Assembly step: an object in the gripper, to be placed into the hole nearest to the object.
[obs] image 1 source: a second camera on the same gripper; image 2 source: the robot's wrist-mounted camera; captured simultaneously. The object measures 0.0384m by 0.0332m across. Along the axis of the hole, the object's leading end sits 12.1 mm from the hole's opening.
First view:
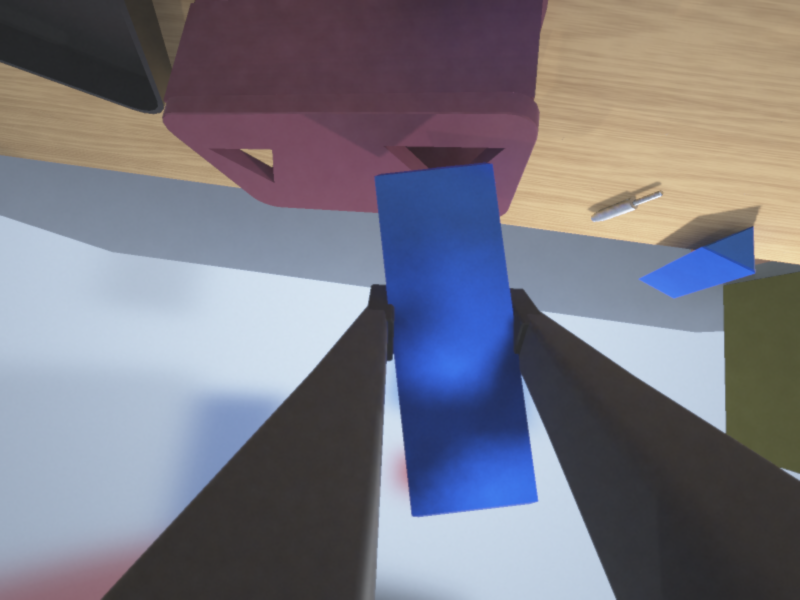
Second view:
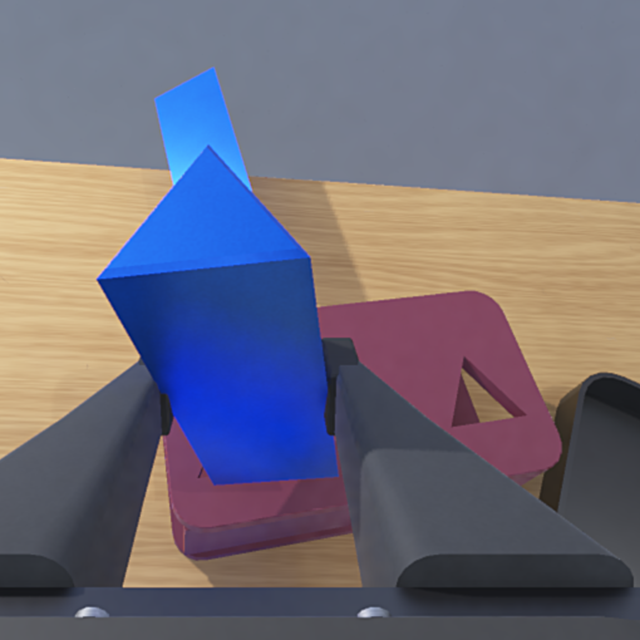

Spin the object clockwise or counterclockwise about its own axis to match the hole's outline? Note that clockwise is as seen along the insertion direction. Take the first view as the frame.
Counterclockwise
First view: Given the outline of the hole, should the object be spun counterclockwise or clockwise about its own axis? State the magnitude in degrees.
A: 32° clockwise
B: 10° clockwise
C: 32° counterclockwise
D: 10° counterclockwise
D
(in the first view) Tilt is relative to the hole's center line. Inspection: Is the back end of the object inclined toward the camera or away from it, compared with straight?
The back end is inclined 6° away from the camera.
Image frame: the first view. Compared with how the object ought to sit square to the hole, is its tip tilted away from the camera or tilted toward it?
Toward it
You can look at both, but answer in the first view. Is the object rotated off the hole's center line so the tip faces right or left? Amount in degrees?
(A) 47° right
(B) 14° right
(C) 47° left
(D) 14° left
D
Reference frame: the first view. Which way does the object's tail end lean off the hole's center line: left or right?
Right
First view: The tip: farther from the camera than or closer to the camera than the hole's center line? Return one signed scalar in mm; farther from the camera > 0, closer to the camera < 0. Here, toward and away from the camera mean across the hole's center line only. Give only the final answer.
-9.7
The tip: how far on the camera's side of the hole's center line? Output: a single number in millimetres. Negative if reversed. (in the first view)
9.7
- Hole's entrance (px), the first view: [442, 167]
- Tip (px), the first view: [429, 181]
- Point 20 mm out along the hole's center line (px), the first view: [436, 215]
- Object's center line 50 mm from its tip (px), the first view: [446, 320]
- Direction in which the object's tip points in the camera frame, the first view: [-0.11, -0.99, 0.06]
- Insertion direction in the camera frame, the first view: [0.14, -0.98, 0.15]
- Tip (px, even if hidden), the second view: [275, 447]
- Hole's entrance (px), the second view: [255, 431]
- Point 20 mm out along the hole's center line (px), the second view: [262, 409]
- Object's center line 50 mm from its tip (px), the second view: [250, 370]
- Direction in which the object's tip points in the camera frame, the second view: [0.14, 0.62, 0.77]
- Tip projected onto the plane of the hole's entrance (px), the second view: [270, 459]
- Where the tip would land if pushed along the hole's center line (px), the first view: [433, 151]
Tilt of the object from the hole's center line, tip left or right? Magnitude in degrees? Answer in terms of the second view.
Right, 15°
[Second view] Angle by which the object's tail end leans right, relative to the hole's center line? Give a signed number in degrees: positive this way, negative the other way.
-15
